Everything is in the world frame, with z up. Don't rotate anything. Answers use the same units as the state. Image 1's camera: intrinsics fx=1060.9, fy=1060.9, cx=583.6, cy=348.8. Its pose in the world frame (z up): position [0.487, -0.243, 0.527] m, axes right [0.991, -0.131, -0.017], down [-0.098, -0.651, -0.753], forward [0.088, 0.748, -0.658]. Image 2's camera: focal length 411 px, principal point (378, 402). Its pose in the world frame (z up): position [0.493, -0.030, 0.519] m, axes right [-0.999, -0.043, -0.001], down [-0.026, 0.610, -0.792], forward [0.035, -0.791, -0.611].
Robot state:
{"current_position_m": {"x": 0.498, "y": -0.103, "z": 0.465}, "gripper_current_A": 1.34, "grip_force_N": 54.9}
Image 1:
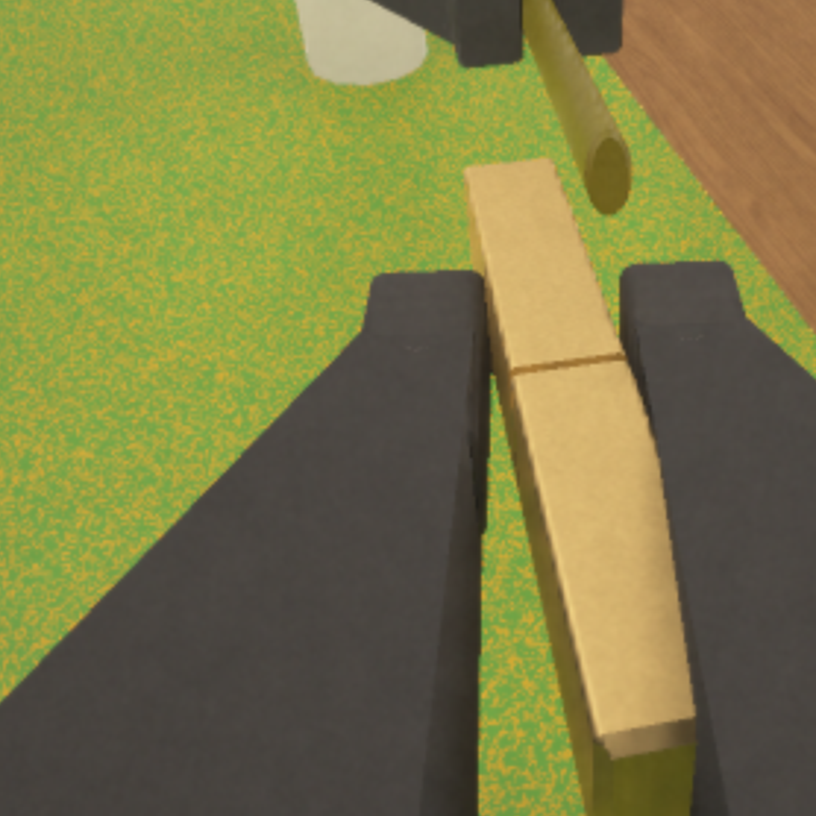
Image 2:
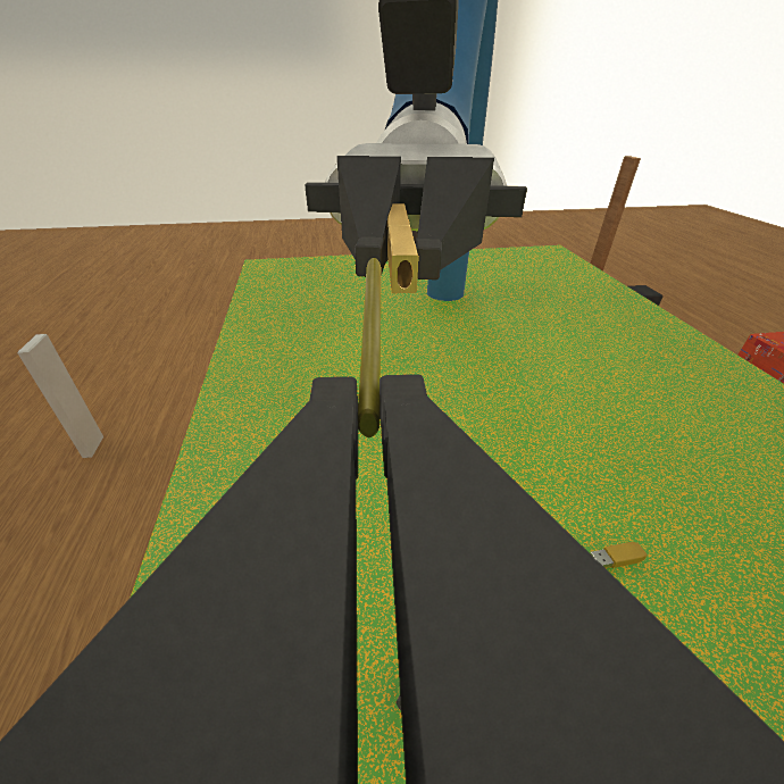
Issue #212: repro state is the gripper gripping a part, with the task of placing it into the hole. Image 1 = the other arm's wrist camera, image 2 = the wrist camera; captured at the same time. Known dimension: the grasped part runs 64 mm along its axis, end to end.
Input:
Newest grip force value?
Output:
54.9 N
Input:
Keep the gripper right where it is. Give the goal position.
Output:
{"x": 0.498, "y": -0.103, "z": 0.465}
